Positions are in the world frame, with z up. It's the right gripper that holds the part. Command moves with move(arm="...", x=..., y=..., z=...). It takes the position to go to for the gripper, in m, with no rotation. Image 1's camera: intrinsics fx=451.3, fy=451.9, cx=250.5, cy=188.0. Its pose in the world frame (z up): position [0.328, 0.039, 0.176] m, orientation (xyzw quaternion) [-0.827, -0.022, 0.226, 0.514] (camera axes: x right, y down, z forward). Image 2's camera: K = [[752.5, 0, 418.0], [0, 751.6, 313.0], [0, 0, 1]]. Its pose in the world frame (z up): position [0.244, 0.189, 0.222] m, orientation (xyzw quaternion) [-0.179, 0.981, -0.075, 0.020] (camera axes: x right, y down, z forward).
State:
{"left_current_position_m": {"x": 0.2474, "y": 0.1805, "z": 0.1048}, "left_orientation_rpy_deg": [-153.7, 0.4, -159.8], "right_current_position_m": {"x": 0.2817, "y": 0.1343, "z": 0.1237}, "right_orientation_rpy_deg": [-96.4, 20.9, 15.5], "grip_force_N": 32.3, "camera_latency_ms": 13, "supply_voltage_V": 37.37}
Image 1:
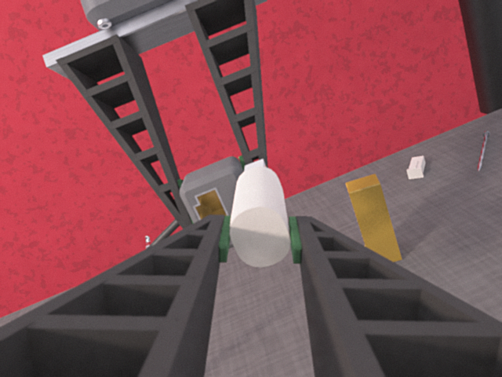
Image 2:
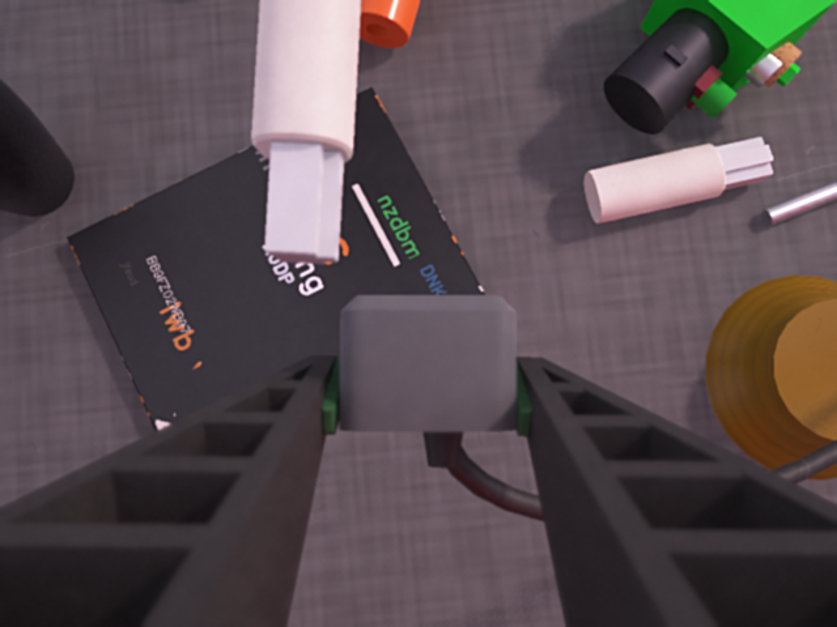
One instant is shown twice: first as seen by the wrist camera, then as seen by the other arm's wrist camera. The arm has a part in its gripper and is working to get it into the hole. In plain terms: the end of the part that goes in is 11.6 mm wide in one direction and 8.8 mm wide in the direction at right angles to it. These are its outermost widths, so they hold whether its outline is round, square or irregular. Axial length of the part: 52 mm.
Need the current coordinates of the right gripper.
{"x": 0.2817, "y": 0.1343, "z": 0.1237}
